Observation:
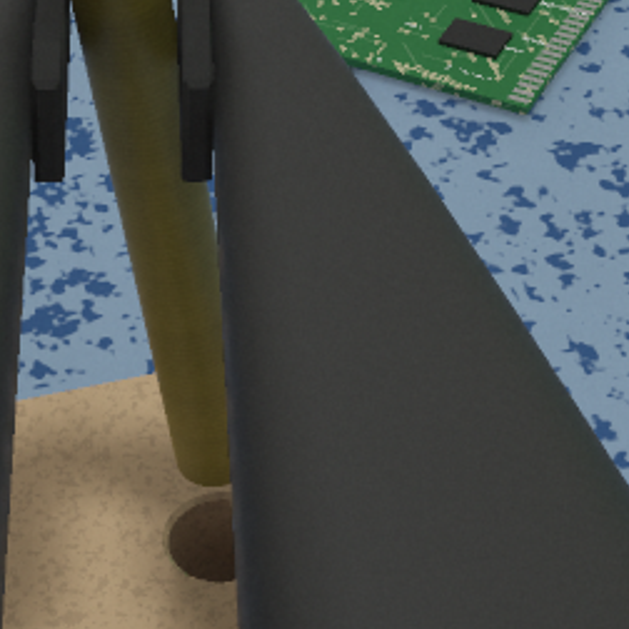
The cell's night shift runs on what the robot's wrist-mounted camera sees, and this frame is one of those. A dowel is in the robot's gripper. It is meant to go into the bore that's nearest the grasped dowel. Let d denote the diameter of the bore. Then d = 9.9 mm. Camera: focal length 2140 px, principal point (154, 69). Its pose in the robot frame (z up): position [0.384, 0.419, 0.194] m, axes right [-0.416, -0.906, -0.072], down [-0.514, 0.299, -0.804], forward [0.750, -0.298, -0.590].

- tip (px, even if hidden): (218, 460)
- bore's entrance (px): (221, 536)
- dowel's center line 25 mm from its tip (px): (178, 270)
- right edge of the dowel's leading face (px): (250, 456)
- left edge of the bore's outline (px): (167, 540)
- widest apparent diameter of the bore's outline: 107 px
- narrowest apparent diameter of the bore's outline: 82 px
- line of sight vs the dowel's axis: 41°
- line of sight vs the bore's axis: 41°
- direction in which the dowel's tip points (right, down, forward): [0.15, 0.76, 0.63]
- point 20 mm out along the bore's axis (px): (208, 380)
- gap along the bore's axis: 5.1 mm
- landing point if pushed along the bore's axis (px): (221, 498)
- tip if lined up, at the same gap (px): (218, 498)
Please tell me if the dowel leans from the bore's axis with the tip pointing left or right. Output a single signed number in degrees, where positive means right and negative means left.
5
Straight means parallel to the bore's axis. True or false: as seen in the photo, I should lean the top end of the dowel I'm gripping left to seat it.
False
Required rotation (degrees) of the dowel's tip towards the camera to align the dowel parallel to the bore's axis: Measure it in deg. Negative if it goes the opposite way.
3
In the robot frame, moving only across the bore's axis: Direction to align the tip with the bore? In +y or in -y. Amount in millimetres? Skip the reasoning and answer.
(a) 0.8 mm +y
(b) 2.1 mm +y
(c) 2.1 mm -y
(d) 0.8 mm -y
b
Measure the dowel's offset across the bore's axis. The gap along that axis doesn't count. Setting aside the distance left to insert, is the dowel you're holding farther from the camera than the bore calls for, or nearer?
Farther
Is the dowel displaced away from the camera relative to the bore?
Yes
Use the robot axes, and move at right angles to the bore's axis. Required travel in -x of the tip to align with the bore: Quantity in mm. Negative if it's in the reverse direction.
4.2
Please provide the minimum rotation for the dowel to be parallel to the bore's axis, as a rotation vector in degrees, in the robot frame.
[6, 1, 0]
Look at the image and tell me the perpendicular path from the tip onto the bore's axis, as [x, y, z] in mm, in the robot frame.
[-4.2, 2.1, 0.0]
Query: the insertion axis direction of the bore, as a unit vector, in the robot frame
[0.00, 0.00, -1.00]
